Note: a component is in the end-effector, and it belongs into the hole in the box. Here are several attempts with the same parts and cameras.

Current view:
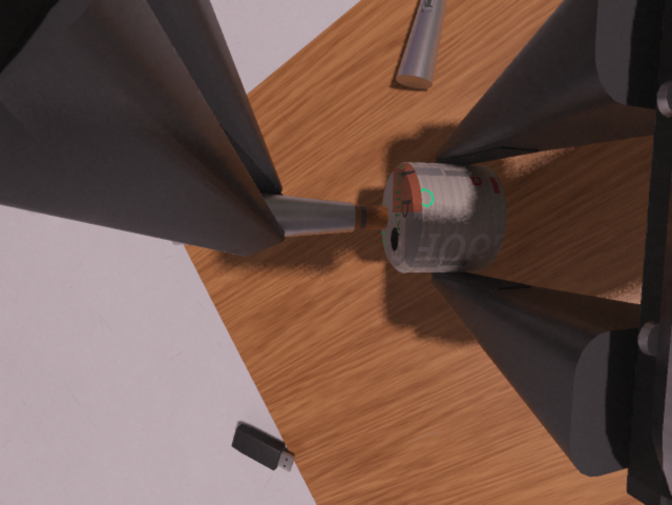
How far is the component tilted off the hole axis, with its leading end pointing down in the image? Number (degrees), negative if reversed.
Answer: 0.0
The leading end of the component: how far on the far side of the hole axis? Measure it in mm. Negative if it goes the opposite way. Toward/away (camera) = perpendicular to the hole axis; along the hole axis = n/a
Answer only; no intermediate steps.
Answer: -9
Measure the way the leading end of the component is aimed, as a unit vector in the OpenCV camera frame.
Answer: [0.98, 0.00, 0.18]

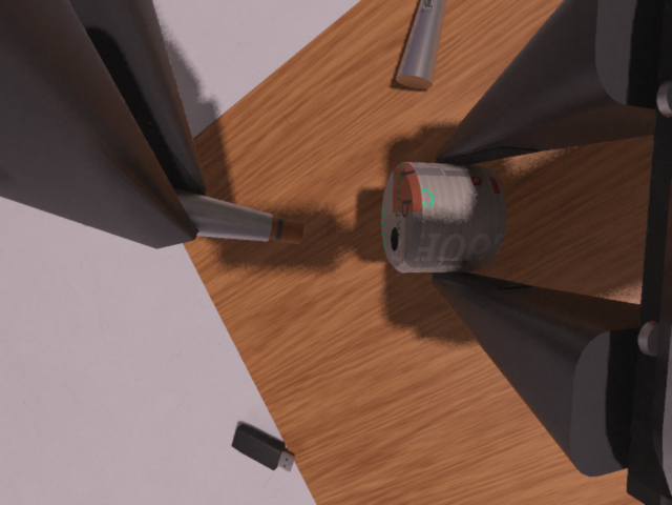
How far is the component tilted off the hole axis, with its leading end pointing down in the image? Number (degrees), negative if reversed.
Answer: 9.3
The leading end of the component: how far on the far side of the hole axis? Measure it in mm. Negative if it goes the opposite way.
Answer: 1
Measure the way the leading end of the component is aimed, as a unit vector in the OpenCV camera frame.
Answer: [0.95, 0.15, 0.28]

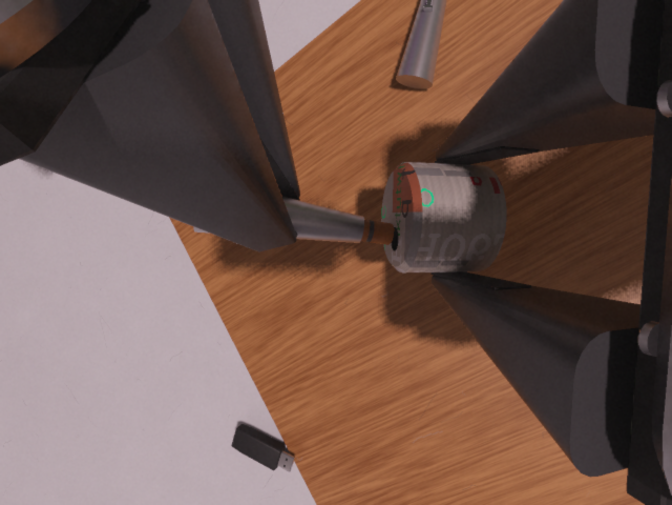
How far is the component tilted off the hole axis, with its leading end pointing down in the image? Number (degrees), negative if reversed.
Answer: 8.3
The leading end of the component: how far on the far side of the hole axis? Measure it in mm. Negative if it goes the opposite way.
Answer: -1
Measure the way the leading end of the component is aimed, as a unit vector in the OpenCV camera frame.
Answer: [0.97, 0.14, 0.18]

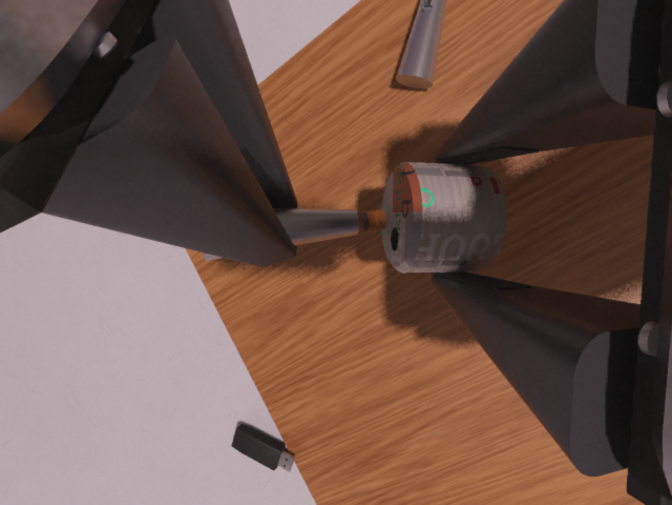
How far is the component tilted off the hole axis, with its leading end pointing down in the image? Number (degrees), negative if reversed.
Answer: -4.9
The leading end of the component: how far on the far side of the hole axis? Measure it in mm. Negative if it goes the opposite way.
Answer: 9
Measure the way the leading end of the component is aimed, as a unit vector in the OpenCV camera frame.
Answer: [0.96, -0.09, 0.25]

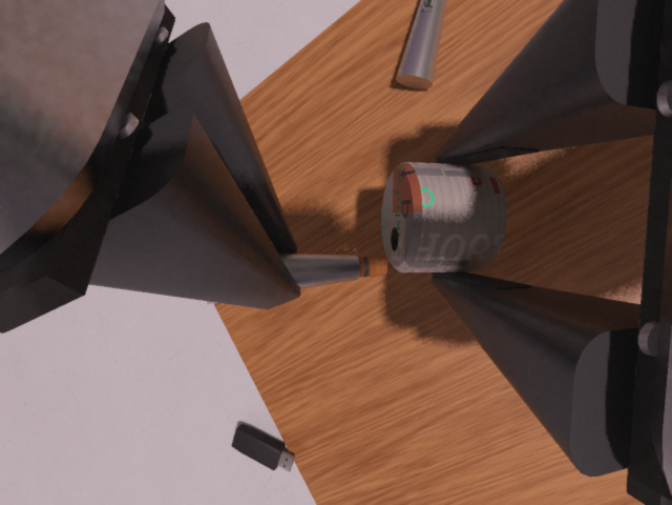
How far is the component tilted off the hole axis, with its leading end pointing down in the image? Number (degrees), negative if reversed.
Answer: -3.4
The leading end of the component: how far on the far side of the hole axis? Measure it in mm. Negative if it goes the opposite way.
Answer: 9
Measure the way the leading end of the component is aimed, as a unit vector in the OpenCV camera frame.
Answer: [0.98, -0.06, 0.20]
